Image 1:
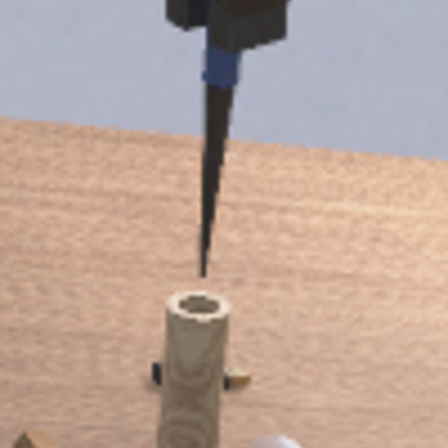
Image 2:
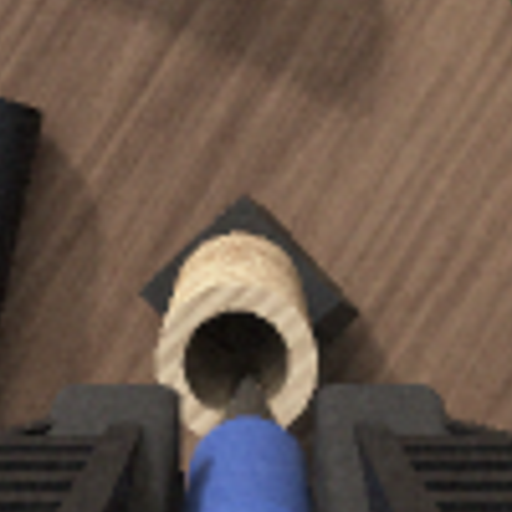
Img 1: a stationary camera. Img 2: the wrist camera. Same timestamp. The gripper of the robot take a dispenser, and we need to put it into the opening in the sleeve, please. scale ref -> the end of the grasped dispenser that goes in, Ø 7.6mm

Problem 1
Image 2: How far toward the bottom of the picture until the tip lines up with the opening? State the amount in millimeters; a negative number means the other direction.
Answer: -0.9
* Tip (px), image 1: [201, 277]
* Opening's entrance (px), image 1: [199, 305]
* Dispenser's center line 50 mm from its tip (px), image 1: [219, 89]
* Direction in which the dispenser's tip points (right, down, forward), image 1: [-0.07, 0.89, 0.45]
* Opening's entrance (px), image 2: [236, 363]
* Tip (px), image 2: [249, 384]
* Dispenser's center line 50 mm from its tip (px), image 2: [248, 471]
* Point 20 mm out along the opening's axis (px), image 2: [235, 392]
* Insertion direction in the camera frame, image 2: [0.00, -0.04, 1.00]
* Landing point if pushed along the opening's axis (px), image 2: [249, 372]
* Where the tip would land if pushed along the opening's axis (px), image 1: [199, 307]
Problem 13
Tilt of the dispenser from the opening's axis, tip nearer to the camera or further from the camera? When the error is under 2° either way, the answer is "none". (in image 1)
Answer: none
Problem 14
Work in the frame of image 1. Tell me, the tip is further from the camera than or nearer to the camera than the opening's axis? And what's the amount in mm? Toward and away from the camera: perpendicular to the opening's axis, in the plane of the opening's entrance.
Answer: Nearer, 1.5 mm
